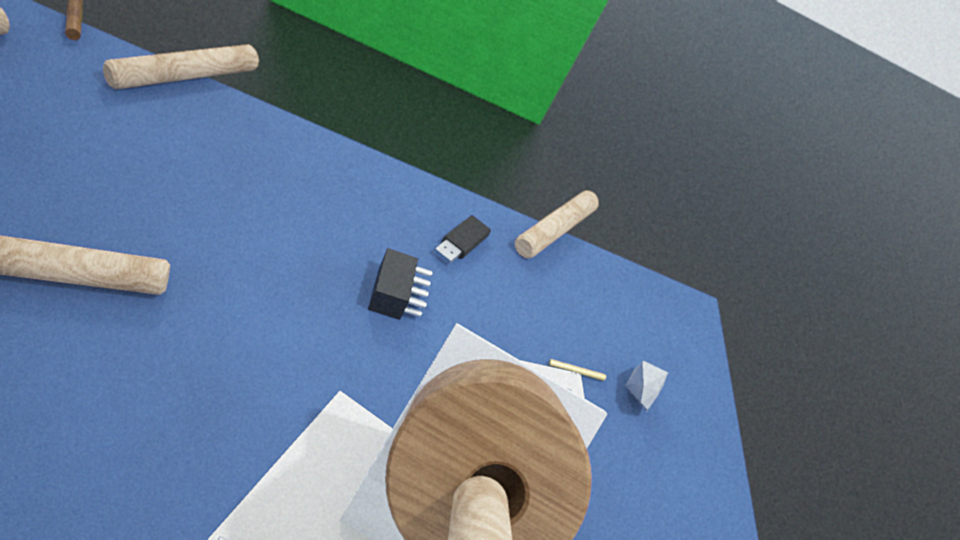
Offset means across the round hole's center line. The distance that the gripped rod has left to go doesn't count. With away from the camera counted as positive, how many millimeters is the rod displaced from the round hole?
1.7 mm

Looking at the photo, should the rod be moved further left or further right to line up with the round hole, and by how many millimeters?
Further right, 4.8 mm
